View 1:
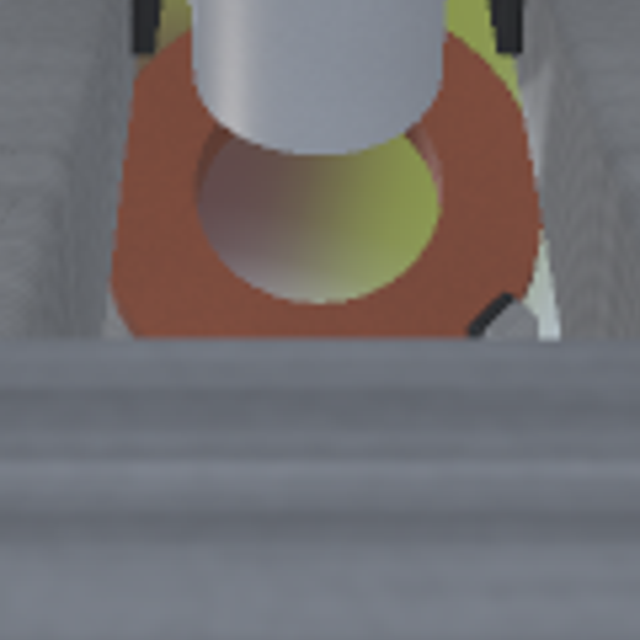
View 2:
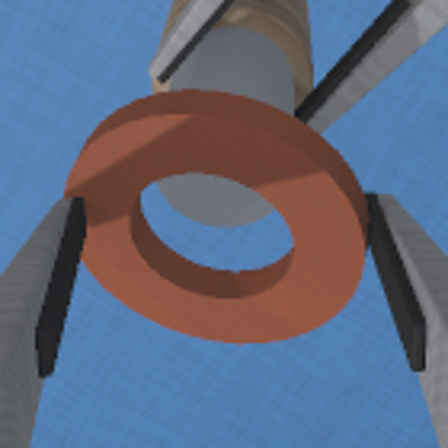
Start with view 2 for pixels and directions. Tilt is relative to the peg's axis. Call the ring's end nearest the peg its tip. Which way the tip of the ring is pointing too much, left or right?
It points too much to the right.
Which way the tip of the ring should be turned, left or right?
It should be turned to the left.
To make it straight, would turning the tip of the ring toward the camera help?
No
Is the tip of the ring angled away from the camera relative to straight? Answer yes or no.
no
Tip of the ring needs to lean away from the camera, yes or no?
Yes
